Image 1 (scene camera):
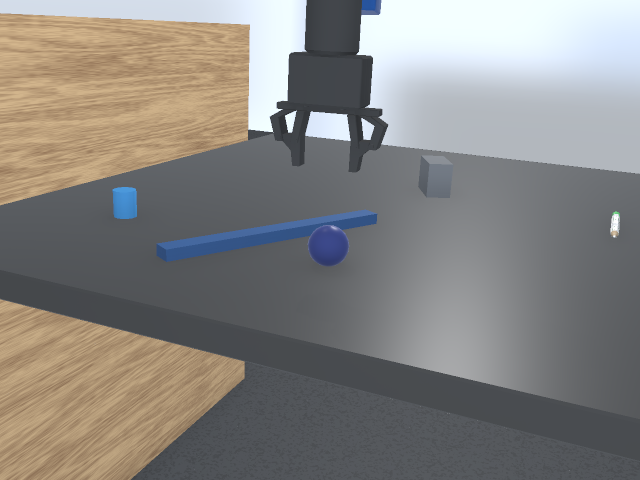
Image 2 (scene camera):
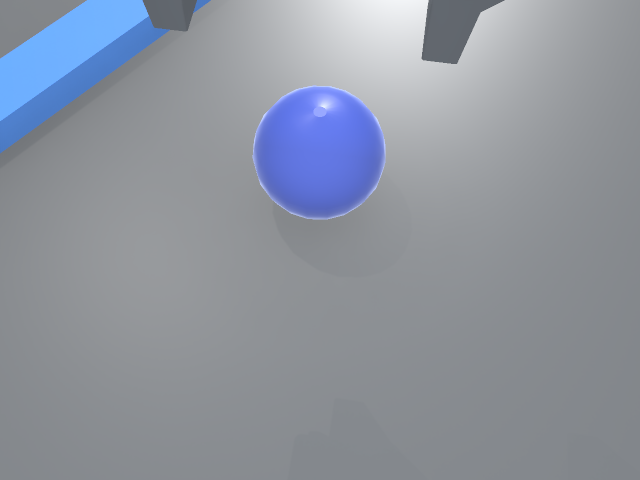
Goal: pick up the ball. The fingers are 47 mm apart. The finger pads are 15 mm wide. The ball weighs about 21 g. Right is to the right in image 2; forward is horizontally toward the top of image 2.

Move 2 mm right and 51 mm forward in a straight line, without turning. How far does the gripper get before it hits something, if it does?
All the way
